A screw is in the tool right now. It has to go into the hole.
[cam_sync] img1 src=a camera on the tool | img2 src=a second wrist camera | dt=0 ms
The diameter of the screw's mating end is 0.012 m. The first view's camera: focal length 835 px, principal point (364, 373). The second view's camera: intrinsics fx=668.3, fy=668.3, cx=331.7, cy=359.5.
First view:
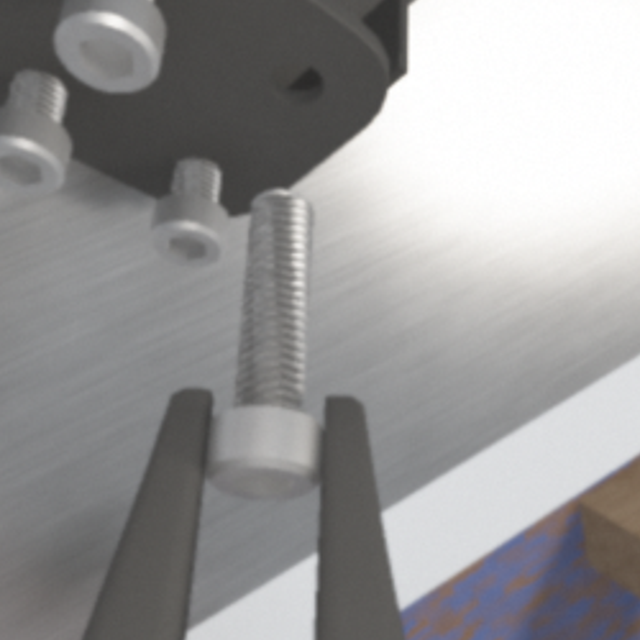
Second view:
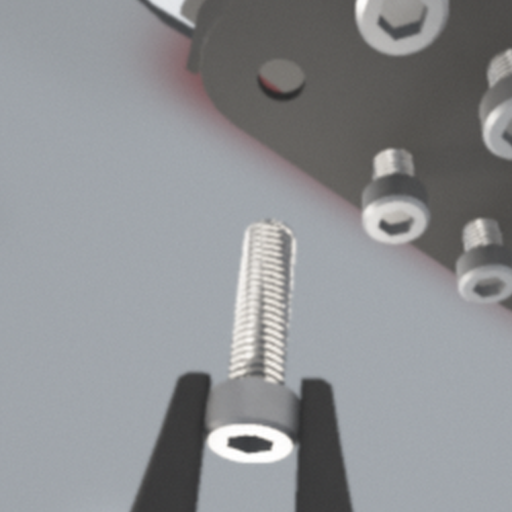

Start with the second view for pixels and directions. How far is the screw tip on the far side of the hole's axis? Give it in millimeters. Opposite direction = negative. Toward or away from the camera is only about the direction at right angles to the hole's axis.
11
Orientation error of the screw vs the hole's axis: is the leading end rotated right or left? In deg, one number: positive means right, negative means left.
0.6
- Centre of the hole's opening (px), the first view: (296, 84)
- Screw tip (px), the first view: (282, 208)
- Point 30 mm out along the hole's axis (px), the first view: (287, 190)
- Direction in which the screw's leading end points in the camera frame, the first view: [0.01, -0.89, 0.45]
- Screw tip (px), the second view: (270, 235)
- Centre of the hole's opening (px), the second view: (281, 80)
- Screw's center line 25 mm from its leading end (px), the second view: (262, 320)
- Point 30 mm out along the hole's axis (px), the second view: (274, 160)
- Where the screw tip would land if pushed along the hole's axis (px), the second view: (280, 117)
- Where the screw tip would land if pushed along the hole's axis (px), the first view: (296, 43)
